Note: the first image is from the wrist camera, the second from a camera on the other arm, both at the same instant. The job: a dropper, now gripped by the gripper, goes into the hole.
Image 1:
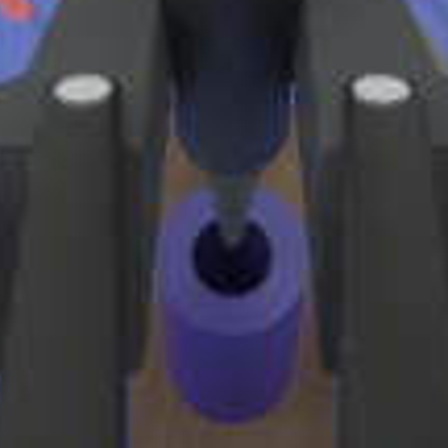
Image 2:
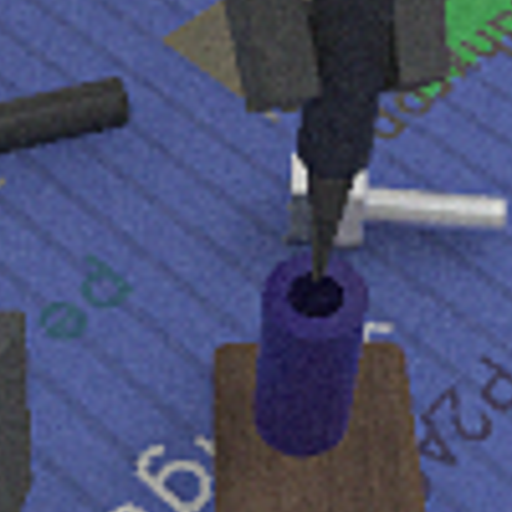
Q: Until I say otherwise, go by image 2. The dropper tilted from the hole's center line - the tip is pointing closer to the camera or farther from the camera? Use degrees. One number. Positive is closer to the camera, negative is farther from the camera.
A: 0
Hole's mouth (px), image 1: (232, 255)
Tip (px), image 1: (232, 240)
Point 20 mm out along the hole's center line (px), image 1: (232, 203)
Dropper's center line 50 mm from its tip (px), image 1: (232, 84)
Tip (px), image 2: (317, 277)
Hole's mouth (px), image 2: (315, 295)
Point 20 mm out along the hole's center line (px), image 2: (322, 237)
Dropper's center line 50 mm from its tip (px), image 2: (338, 117)
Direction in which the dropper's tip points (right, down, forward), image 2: [-0.07, 0.69, 0.72]
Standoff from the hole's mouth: 6 mm
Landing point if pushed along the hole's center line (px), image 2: (315, 295)
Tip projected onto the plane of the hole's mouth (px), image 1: (232, 255)
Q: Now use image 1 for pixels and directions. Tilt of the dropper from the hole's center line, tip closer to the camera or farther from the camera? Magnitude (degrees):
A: 0°
